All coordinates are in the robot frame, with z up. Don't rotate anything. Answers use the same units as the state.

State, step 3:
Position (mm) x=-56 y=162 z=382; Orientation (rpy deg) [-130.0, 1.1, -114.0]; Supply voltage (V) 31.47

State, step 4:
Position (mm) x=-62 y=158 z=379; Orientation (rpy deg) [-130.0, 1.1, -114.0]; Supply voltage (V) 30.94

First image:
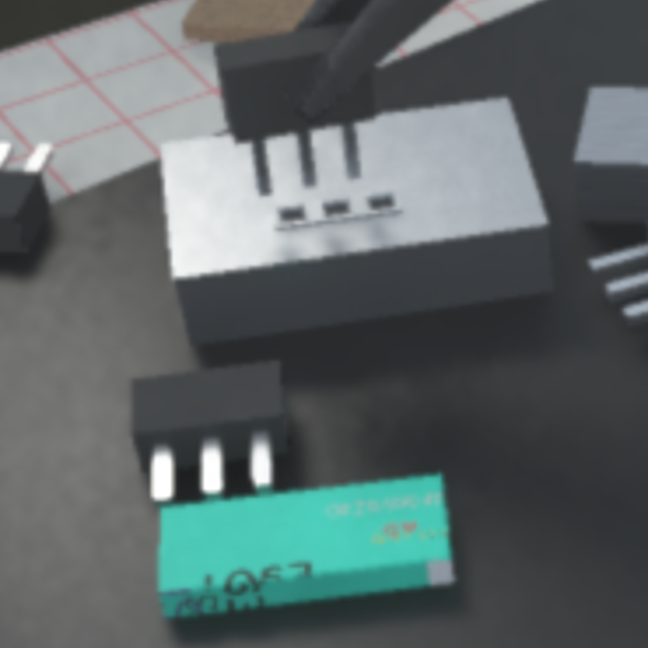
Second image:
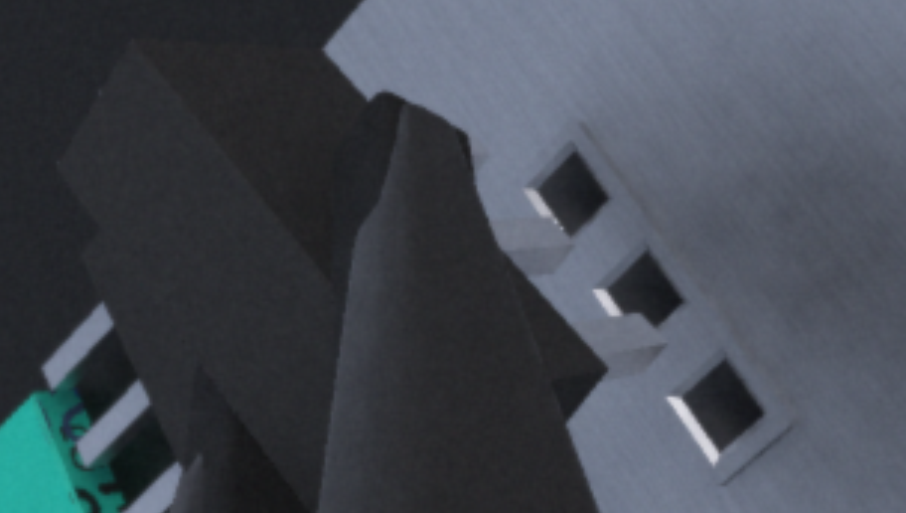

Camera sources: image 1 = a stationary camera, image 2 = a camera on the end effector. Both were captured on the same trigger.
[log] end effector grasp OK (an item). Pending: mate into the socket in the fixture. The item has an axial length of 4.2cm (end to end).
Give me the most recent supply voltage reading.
30.94 V
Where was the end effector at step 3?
x=-56 y=162 z=382
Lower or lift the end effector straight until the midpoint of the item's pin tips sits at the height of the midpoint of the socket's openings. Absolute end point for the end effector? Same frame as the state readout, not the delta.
x=-62 y=158 z=370
